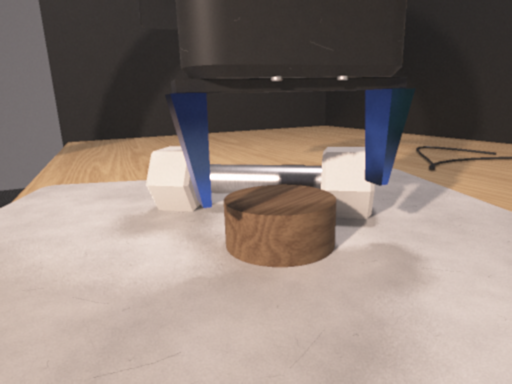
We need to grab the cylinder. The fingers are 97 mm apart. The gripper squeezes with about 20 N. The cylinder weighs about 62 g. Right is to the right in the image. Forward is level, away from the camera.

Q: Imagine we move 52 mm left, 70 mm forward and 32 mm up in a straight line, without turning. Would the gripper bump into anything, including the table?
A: No
